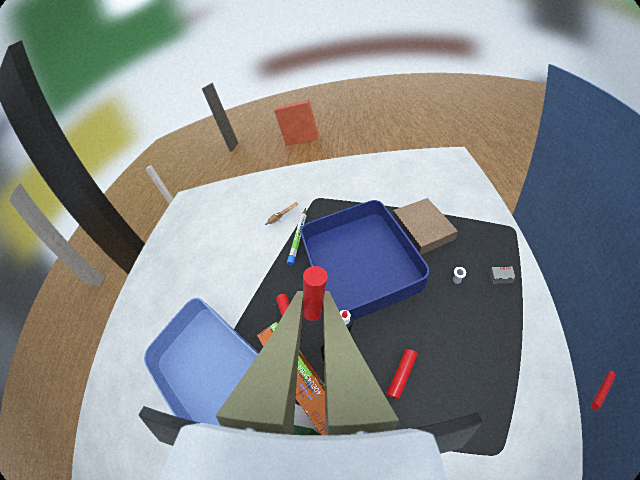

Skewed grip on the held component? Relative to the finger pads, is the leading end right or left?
Left

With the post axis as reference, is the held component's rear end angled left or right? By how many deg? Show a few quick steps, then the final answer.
Leading end at (312, 312)
50 mm back along its center line: (315, 278)
If it were straight, that would be at (311, 274)
The difference has a component of 4.0 px right
At about 1.6 px/mm, that's 4.0 / 1.6 = 2.5 mm
Its rear end leans asin(2.5 / 50) = 3° that way, so its leading end points left
Answer: Right, 3°

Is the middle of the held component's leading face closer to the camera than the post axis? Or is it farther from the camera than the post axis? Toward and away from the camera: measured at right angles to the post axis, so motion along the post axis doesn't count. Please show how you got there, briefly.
Leading end at (312, 312), post at (345, 311)
Gap along the axis ≈ 1.3 mm
Pushed straight on, it lands at (312, 313)
Its miss has a component of 4.3 px closer to the camera
Scale that way ≈ 1.09 px/mm
Offset = 4.3 / 1.09 = 3.9 mm
Answer: Closer

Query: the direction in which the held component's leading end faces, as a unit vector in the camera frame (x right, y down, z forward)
[-0.06, 0.67, 0.74]

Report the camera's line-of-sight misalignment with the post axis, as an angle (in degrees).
29°

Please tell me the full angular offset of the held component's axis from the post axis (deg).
4°

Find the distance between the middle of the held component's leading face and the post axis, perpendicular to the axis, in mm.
26.3 mm
